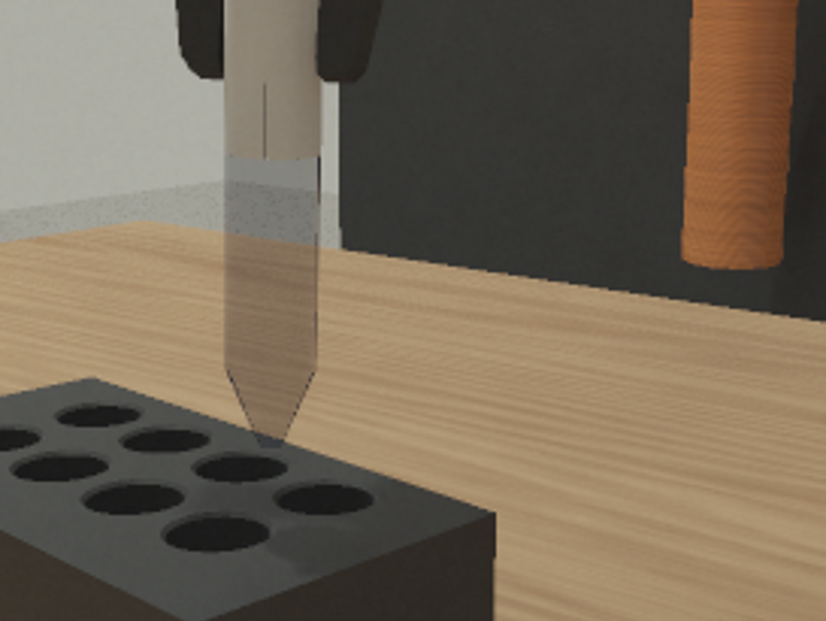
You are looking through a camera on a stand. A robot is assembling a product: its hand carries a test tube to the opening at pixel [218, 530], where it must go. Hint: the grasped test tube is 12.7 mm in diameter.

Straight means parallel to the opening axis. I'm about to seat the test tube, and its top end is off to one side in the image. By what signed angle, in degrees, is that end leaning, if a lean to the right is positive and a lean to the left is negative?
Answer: 2°
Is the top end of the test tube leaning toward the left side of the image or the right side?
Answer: Right side
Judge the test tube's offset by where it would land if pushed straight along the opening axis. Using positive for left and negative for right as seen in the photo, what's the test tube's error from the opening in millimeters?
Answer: -7.7 mm
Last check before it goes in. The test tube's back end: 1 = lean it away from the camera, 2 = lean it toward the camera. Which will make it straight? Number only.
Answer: 1
